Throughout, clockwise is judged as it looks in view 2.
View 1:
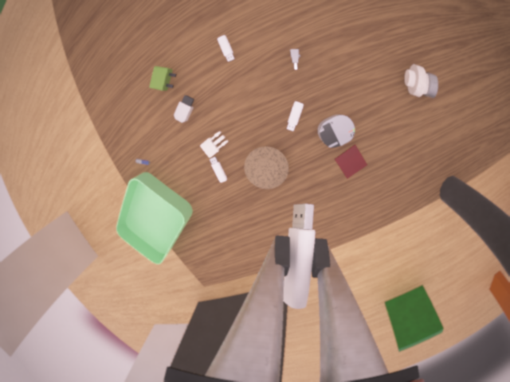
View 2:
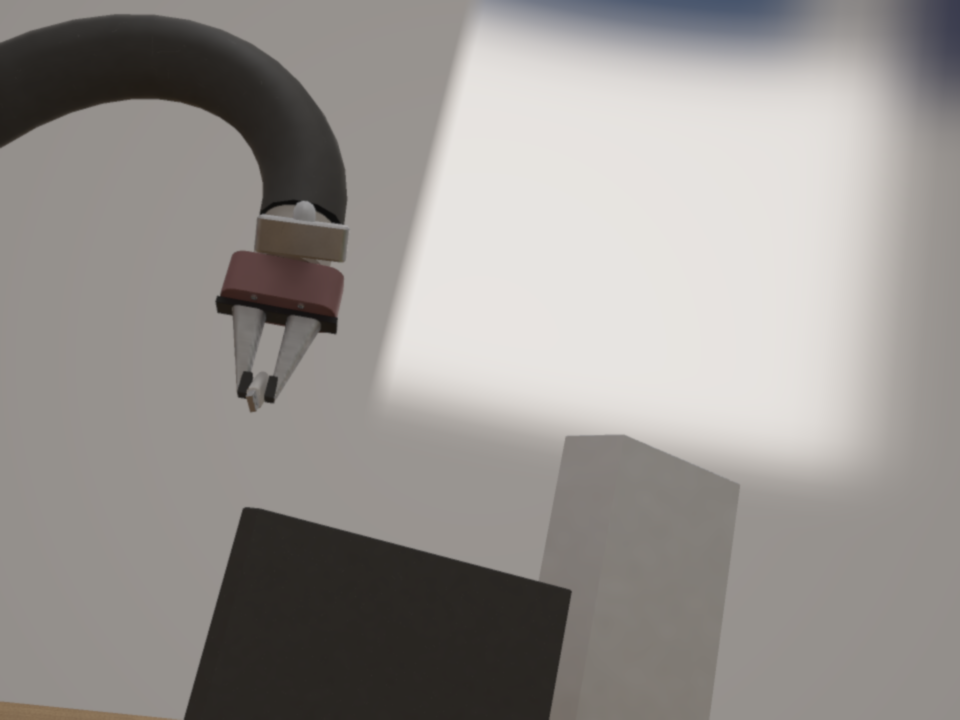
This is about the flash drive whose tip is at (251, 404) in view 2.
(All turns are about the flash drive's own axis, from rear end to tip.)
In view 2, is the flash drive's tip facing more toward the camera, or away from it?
toward
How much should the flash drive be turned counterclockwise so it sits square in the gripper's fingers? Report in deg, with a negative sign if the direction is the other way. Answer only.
-21
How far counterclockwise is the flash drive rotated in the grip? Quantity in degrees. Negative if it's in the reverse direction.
21
